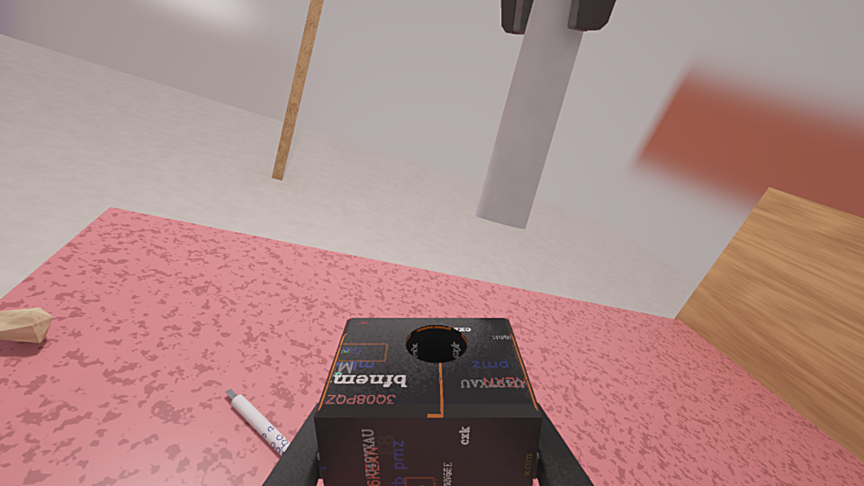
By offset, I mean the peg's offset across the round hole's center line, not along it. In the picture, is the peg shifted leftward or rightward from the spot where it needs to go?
It's shifted rightward.
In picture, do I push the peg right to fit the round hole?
No
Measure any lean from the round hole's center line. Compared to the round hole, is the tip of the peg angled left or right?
Left.
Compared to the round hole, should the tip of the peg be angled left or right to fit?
Right.
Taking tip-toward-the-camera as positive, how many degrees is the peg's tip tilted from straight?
15 degrees
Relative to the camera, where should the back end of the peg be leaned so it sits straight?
Toward the camera
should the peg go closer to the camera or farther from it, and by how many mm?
closer to the camera, 28.0 mm
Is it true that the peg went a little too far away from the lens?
Yes
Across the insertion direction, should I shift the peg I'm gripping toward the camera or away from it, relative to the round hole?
I should shift it toward the camera.
